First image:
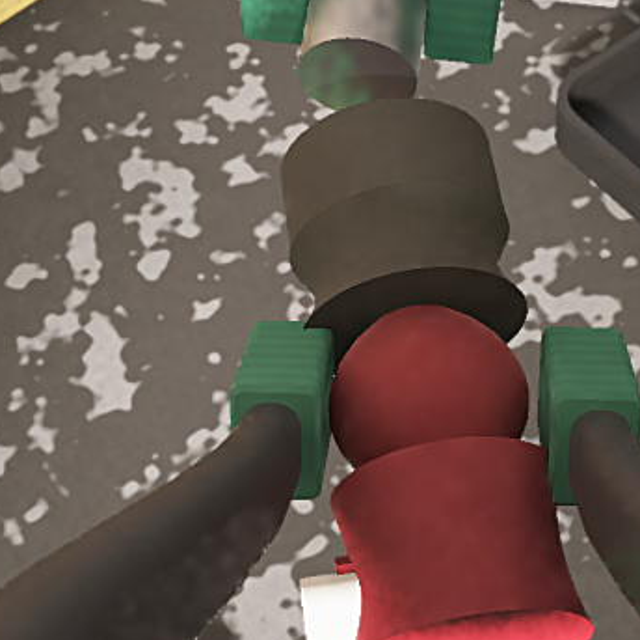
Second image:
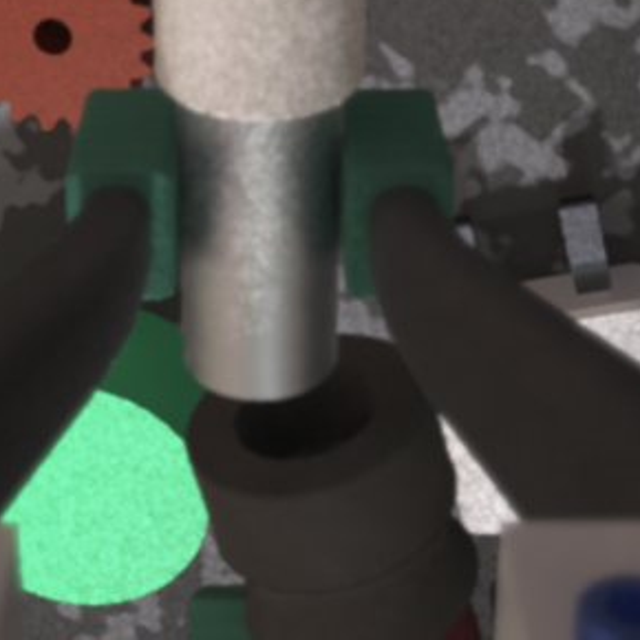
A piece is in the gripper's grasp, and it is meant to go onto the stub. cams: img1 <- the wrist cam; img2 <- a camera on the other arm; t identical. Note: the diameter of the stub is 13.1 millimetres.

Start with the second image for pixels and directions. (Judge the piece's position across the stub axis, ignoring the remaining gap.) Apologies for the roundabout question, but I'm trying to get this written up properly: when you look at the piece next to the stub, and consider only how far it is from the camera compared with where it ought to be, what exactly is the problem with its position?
It's too far from the camera
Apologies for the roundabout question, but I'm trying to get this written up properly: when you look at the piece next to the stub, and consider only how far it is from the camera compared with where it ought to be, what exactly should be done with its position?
Move it closer to the camera
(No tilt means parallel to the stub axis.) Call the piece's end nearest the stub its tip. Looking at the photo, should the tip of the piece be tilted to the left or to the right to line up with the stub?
To the right.
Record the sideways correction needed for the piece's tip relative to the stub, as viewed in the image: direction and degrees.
Right, 15°
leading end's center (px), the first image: [385, 162]
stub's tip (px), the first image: [357, 78]
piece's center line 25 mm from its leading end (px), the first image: [422, 368]
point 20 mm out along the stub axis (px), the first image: [333, 232]
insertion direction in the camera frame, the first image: [0.10, -0.85, 0.52]
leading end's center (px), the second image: [305, 409]
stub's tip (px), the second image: [260, 352]
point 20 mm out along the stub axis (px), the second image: [260, 535]
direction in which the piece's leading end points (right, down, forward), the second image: [-0.25, -0.86, -0.45]
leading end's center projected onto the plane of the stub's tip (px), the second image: [307, 331]
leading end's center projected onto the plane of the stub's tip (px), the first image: [393, 100]
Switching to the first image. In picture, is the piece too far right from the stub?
Yes
